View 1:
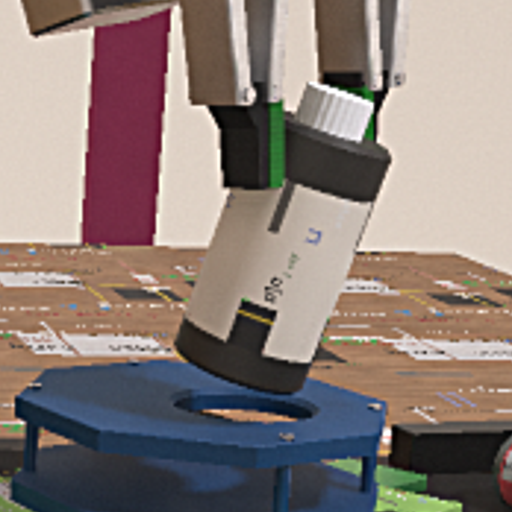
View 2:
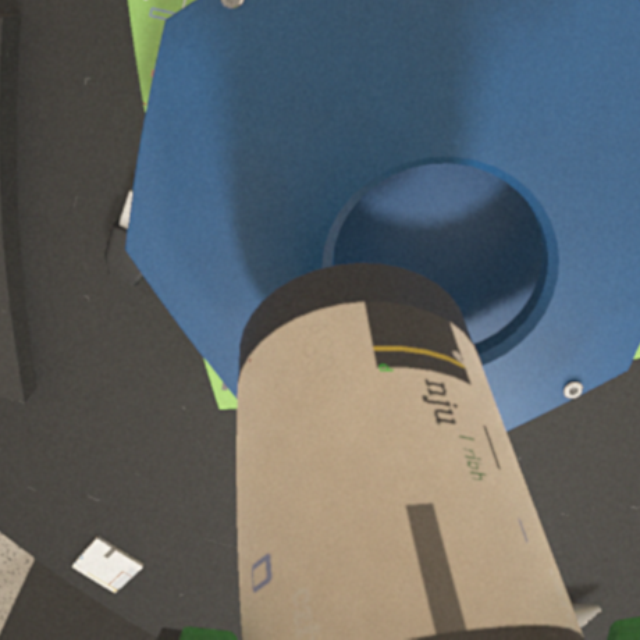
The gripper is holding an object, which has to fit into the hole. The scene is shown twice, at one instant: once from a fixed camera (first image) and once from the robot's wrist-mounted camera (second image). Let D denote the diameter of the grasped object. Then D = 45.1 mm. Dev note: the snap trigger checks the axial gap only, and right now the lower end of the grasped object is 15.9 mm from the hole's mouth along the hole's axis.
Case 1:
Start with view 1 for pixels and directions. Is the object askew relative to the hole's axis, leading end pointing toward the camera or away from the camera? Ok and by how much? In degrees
away, 1 deg
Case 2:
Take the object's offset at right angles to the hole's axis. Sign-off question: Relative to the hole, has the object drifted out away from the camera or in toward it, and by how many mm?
In toward the camera, 20.6 mm
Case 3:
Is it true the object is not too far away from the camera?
Yes
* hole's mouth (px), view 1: (243, 404)
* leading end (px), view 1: (236, 370)
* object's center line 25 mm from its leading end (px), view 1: (262, 300)
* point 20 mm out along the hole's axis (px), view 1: (248, 347)
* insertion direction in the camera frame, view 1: [-0.05, 0.97, 0.26]
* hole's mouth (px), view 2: (442, 273)
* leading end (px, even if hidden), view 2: (353, 348)
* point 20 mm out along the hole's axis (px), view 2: (452, 317)
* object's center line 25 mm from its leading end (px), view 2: (370, 449)
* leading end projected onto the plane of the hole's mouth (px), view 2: (356, 311)
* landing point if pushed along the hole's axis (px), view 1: (232, 416)
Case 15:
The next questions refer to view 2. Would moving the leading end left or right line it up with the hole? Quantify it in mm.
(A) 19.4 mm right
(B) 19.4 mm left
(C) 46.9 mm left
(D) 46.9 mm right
A
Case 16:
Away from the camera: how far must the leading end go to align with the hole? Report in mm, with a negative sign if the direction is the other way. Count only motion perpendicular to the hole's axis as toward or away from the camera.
-7.8
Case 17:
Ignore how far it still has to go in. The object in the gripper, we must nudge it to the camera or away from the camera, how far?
To the camera, 7.8 mm.
